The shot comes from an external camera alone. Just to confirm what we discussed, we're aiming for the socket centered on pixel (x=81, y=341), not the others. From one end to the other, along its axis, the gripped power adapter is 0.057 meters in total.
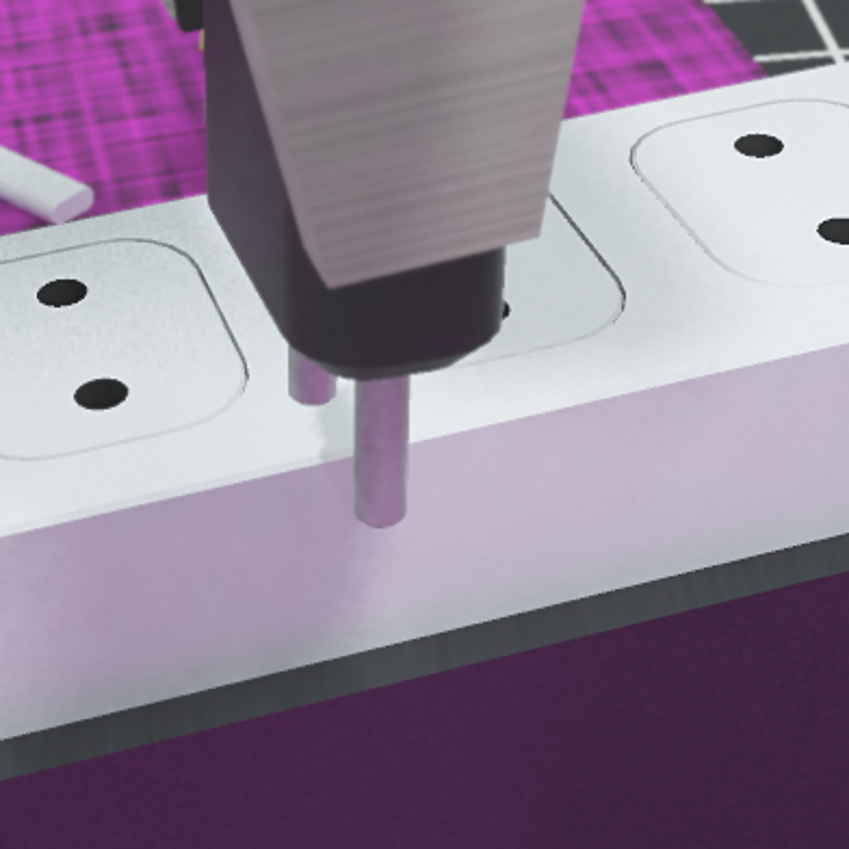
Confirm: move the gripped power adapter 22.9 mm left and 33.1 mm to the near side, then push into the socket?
Not yet. That move goes the wrong way. Tilt the gripped power adapter's top 4.1° left and 3.2° to the near side, pivoting on its lower end. Shift the gripped power adapter 22.9 mm left and 33.1 mm to the far side. Then slide it straight in.
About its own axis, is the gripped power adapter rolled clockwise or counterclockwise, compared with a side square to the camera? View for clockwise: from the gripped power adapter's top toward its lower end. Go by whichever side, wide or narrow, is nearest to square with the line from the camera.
counterclockwise
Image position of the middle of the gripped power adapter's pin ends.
x=344, y=453
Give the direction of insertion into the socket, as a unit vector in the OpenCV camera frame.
[0.09, 0.86, 0.51]
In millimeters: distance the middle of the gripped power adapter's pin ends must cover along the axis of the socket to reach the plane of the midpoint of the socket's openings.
7.9 mm
